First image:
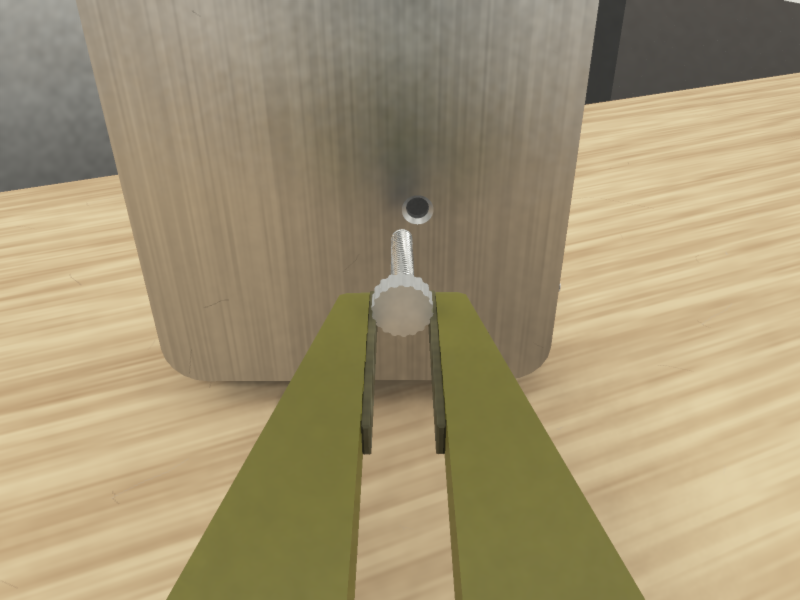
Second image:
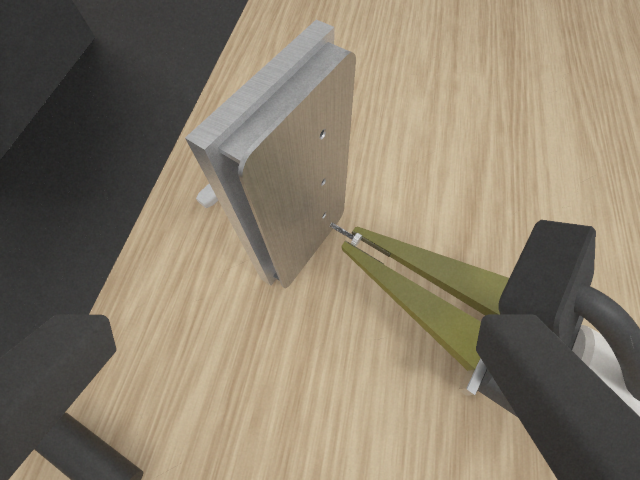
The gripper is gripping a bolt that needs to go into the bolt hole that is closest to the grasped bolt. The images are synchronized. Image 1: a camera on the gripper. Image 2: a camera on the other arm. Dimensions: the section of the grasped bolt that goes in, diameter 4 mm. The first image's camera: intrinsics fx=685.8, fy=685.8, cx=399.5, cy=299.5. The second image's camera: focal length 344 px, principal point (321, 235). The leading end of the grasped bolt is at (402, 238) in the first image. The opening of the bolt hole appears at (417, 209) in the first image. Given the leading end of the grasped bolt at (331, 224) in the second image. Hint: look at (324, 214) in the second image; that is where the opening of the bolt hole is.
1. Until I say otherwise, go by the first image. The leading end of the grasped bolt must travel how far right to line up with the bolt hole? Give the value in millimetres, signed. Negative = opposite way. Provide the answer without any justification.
3.1
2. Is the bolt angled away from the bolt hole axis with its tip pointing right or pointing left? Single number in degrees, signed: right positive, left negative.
0
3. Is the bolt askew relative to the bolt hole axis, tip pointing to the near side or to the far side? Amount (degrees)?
0 degrees
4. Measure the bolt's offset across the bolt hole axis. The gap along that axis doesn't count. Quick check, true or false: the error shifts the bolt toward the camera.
False
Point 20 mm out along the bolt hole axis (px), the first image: (420, 261)
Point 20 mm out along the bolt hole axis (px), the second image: (346, 228)
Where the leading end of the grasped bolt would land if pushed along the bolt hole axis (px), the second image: (322, 219)
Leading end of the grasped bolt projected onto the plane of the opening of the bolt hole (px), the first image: (401, 219)
